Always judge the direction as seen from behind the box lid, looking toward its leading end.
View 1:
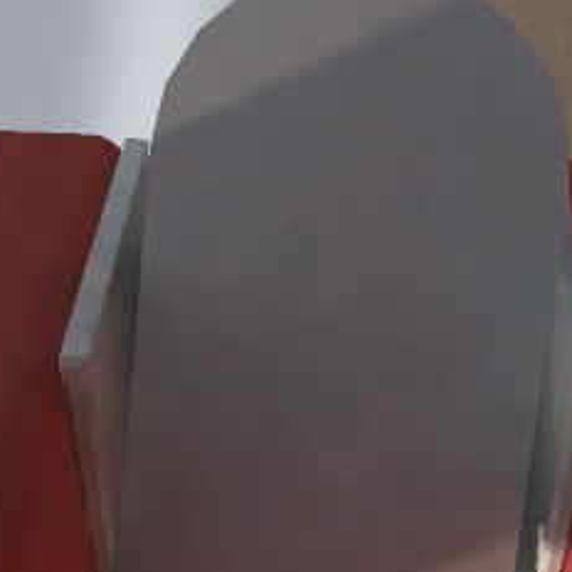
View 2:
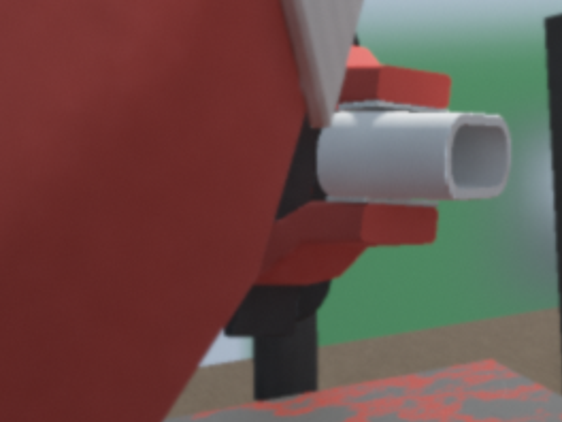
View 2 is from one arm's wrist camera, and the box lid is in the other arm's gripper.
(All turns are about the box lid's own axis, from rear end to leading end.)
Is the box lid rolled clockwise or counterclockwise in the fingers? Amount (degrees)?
4.3° clockwise
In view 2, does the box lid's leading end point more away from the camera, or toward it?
toward
